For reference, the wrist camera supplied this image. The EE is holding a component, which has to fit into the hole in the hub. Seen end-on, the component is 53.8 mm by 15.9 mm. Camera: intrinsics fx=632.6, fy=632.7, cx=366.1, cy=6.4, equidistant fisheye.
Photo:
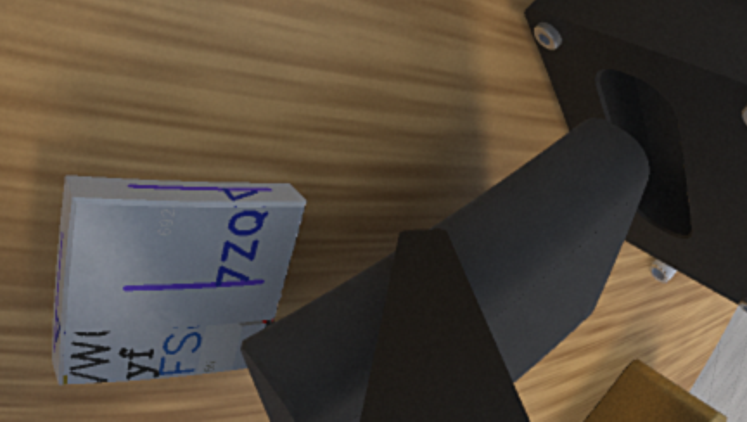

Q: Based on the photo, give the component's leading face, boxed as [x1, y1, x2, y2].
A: [545, 120, 645, 309]
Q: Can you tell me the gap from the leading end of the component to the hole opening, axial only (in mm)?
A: 19.4 mm
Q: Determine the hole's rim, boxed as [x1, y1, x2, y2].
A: [598, 71, 689, 235]
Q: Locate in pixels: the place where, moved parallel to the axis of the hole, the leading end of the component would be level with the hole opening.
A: (646, 156)
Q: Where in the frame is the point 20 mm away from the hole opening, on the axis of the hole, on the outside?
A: (591, 239)
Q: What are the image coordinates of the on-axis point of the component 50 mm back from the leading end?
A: (383, 388)
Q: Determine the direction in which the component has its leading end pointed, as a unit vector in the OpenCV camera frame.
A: [0.80, -0.33, 0.50]
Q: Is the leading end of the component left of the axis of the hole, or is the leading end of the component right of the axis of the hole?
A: Left
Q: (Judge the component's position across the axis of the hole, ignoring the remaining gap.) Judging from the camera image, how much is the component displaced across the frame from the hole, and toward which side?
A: 1.6 mm toward the left
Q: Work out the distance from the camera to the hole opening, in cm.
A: 13.5 cm
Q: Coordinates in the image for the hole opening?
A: (649, 165)
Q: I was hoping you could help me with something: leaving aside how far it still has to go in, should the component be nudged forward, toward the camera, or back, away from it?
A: back
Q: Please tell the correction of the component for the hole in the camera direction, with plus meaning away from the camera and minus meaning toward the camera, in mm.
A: +2.7 mm
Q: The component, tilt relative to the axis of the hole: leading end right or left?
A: Right
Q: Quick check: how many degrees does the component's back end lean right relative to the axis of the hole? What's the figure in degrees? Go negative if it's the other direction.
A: -7
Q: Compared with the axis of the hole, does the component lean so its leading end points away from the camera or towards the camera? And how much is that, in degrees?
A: Away, 21°
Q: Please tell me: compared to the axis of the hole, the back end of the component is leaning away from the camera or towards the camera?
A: Towards
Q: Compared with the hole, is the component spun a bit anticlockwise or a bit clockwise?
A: clockwise
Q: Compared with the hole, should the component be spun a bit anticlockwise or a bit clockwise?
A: anticlockwise
